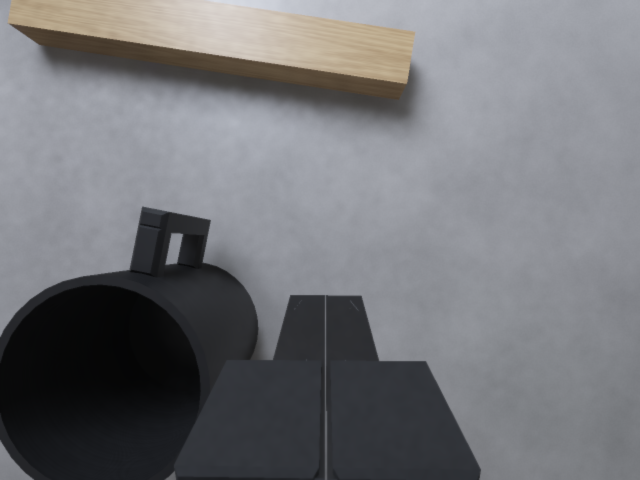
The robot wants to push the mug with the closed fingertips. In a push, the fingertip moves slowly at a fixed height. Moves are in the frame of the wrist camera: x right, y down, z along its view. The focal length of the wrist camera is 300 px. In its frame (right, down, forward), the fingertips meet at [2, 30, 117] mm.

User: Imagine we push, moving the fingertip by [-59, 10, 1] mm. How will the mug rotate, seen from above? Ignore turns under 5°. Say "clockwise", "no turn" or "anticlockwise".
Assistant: no turn

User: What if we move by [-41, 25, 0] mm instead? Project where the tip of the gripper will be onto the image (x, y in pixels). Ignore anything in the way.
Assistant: [220, 382]

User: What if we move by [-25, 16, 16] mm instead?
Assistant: [268, 343]
